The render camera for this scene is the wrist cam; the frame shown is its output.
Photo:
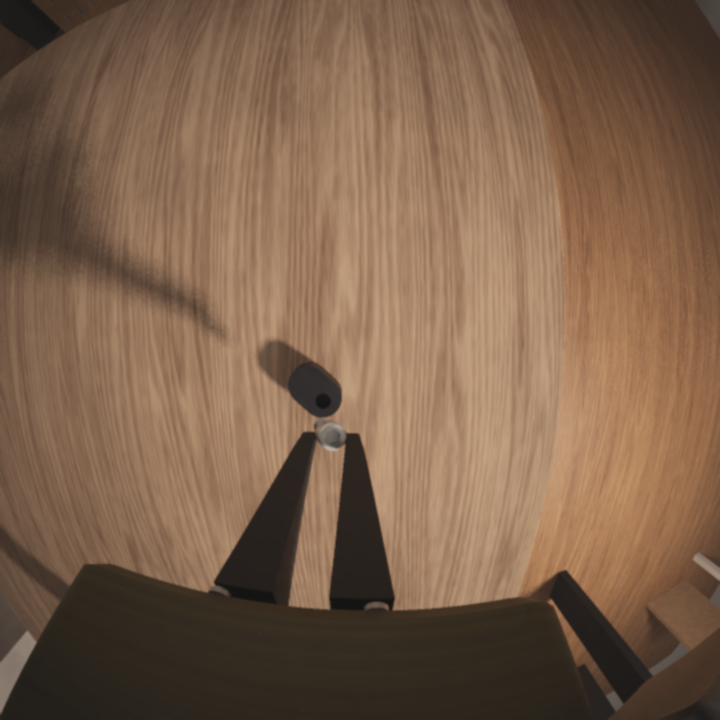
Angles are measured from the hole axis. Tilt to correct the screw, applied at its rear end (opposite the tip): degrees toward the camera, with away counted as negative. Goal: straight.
-12°
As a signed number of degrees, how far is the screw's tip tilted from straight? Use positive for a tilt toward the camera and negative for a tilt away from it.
-12°
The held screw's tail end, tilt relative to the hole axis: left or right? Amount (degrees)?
Right, 12°
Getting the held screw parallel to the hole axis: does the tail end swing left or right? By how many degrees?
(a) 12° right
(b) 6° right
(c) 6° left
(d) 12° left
d
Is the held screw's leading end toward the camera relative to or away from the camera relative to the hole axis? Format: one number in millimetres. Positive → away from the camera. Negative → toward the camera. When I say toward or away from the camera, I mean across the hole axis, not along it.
4.8
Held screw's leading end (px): (320, 426)
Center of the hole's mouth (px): (323, 401)
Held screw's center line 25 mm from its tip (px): (331, 436)
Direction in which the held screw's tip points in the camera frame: [-0.30, 0.02, 0.96]
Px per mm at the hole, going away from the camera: 1.7
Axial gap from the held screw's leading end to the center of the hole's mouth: 29.9 mm
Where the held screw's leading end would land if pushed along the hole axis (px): (324, 409)
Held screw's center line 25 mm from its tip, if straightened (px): (316, 445)
